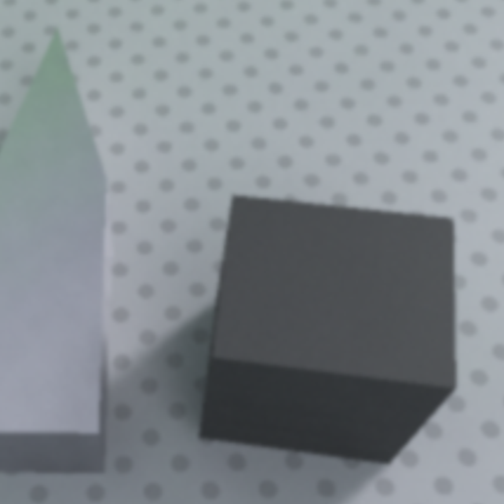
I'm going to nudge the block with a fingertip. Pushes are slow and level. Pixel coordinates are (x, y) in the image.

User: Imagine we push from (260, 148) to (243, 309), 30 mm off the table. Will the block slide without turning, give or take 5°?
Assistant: No
